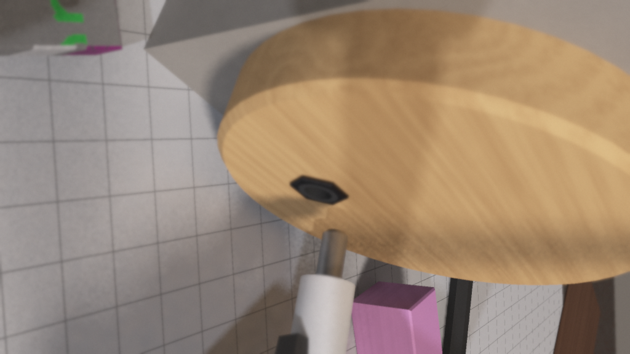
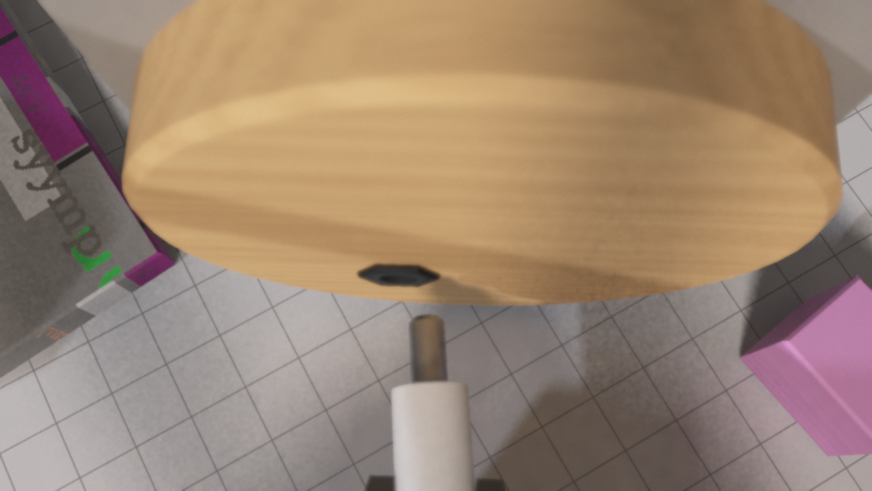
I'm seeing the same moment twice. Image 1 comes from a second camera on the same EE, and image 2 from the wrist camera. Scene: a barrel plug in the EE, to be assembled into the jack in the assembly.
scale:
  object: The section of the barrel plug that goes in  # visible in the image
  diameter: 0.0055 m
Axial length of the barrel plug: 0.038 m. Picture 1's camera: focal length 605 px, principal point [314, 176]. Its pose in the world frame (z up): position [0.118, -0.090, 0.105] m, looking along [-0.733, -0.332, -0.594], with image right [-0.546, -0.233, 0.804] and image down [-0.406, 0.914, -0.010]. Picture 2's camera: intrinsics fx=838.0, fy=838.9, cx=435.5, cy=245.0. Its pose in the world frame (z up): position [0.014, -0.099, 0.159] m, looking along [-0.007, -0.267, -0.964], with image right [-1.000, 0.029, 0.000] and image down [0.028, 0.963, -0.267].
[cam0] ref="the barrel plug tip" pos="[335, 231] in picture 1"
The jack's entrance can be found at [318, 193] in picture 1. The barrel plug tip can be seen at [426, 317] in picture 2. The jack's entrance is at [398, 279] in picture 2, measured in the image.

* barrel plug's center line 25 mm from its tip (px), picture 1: [316, 350]
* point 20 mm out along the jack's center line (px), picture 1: [292, 280]
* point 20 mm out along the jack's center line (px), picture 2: [393, 405]
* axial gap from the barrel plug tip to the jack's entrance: 6.9 mm
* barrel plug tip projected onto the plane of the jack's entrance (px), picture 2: [427, 274]
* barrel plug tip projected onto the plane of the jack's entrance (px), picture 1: [343, 202]
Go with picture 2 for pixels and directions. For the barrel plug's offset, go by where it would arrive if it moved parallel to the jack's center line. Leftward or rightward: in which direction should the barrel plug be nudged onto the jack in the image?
Leftward
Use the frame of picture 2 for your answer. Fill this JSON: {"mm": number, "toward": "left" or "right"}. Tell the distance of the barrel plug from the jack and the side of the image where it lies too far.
{"mm": 4.6, "toward": "right"}
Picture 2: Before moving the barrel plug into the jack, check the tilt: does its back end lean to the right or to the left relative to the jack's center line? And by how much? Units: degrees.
right, 5 degrees
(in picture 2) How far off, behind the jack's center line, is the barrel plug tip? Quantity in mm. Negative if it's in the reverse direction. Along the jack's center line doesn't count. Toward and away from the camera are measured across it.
-4.1
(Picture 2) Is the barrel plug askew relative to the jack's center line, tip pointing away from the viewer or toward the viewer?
away
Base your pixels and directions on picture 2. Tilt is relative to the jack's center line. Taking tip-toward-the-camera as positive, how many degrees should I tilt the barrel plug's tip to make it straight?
4 degrees
